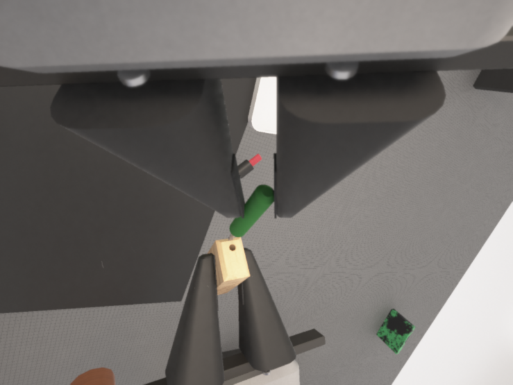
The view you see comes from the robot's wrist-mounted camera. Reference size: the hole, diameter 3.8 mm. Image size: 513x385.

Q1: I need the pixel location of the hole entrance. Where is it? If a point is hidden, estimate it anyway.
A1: (232, 247)
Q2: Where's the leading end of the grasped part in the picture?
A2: (228, 240)
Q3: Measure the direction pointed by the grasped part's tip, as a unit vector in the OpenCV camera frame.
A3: [-0.33, 0.46, 0.82]
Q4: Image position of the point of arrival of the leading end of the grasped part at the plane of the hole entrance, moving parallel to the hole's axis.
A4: (225, 244)
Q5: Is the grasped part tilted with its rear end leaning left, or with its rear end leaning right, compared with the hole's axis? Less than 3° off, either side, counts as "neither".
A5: neither
